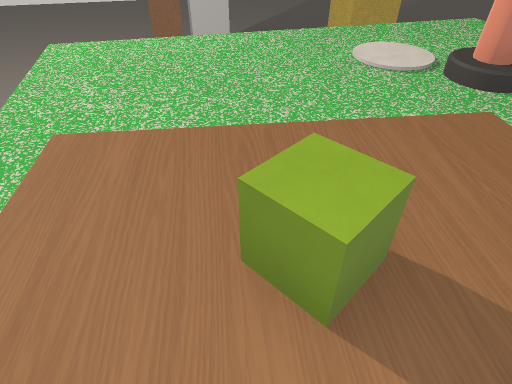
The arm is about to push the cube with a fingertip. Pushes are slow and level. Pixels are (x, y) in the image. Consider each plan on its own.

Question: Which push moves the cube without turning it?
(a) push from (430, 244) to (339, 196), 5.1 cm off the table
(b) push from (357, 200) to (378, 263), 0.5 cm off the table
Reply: (a)
